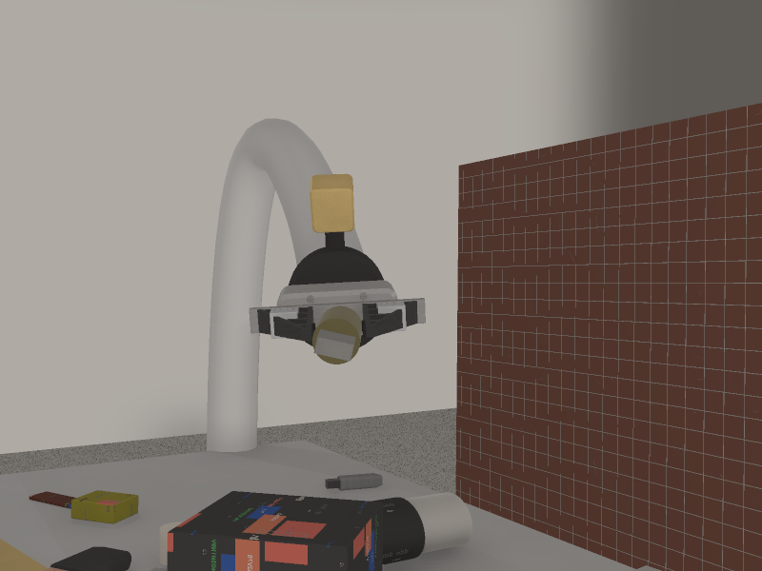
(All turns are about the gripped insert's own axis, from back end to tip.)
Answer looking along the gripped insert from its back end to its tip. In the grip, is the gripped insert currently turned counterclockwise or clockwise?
counterclockwise
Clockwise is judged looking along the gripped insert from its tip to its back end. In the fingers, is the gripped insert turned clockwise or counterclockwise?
clockwise
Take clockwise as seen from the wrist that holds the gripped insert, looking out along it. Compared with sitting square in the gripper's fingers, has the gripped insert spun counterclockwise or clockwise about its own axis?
counterclockwise
